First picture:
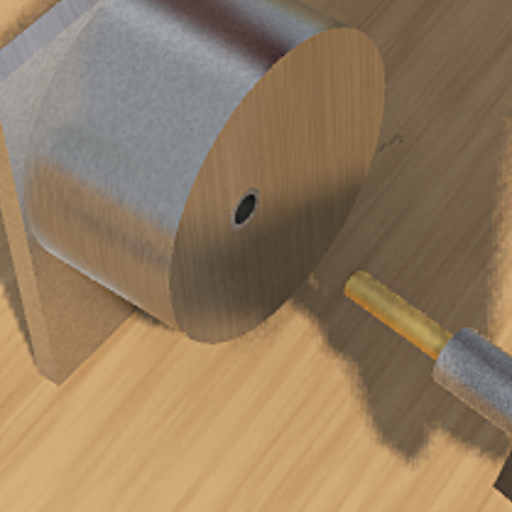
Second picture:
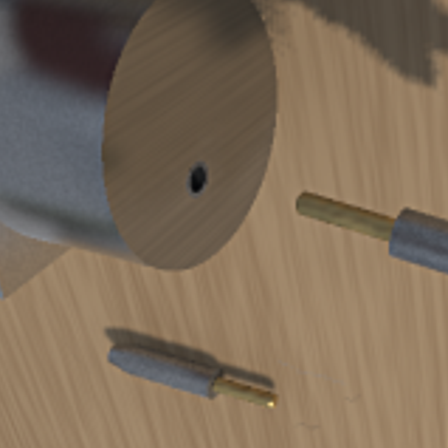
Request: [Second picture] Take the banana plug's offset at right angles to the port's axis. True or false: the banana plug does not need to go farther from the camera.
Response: True

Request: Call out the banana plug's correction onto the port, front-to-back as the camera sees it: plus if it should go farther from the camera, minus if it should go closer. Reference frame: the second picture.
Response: -1.4 mm

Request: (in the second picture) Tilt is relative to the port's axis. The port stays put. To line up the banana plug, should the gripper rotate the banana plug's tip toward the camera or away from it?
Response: Rotate the tip 4° away from the camera.

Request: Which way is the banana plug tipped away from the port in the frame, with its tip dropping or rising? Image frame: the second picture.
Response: rising
